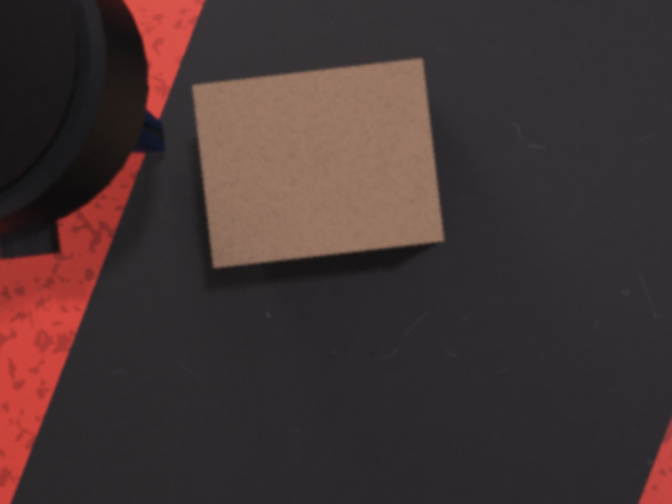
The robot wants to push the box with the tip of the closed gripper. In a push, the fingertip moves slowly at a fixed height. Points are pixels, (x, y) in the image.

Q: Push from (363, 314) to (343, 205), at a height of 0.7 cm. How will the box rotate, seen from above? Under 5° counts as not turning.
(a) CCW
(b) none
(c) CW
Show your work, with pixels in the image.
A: In the image, it goes mostly up.
The center of mass is at (331, 171). Projected to the push's height, it's at (340, 177).
The push's line passes through the center of mass.
Pushing up, through the center of mass, slides it with almost no turn.
Answer: b
